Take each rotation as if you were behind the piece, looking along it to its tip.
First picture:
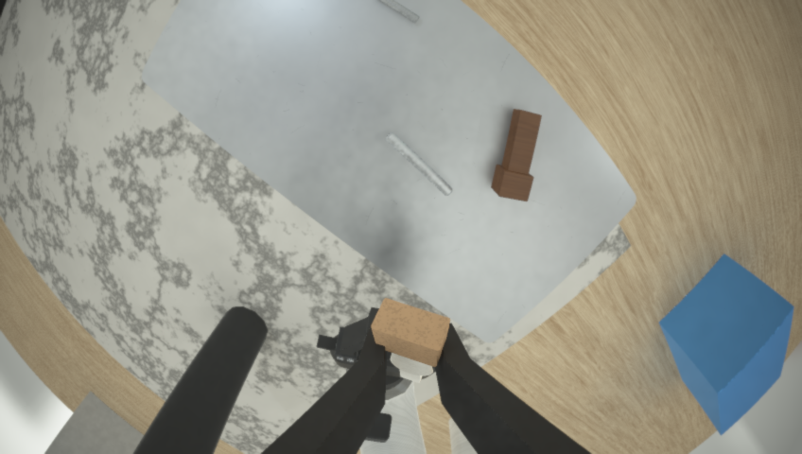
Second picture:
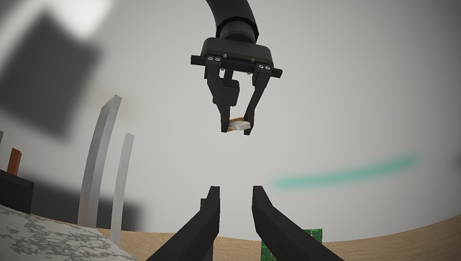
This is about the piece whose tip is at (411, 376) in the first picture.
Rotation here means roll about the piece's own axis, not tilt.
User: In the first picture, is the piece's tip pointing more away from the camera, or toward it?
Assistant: away
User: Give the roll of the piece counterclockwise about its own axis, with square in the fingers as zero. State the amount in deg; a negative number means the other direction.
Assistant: -21.8
